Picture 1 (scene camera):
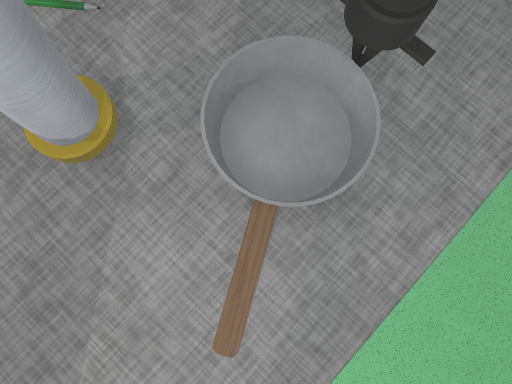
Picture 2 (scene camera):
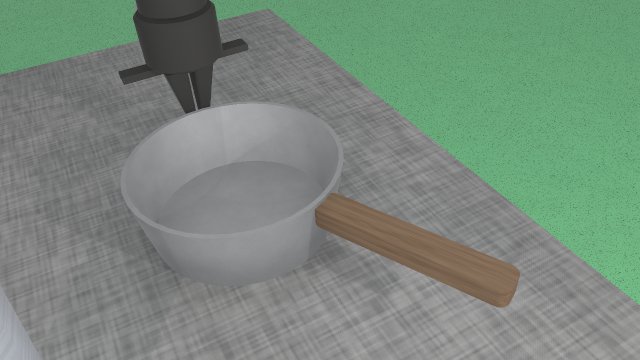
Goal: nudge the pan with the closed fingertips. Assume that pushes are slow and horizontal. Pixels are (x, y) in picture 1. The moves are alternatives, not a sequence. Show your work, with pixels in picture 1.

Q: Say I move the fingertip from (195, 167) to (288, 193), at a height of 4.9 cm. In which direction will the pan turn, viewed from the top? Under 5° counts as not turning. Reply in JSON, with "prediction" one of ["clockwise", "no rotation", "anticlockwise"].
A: Center of mass: (285, 138)
Looking along the push, its line passes 5.8 cm right of the center of mass.
Pushing on the right turns it counterclockwise.
Answer: {"prediction": "anticlockwise"}

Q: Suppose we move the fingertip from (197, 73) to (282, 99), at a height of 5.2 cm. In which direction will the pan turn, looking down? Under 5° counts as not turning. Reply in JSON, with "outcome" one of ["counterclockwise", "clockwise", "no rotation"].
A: Center of mass: (285, 138)
Looking along the push, its line passes 2.5 cm left of the center of mass.
Pushing on the left turns it clockwise.
Answer: {"outcome": "clockwise"}

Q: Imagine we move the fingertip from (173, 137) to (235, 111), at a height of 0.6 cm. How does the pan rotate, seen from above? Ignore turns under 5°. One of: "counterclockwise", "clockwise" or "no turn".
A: Center of mass: (285, 138)
Looking along the push, its line passes 5.2 cm left of the center of mass.
Pushing on the left turns it clockwise.
Answer: clockwise
